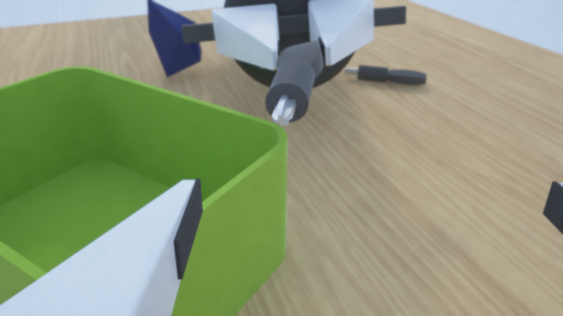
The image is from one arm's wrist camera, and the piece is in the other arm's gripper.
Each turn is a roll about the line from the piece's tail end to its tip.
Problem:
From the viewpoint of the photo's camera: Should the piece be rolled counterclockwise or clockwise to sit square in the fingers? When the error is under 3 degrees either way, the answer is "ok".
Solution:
clockwise
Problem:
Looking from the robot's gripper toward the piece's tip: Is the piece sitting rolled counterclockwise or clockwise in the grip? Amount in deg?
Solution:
11 degrees clockwise
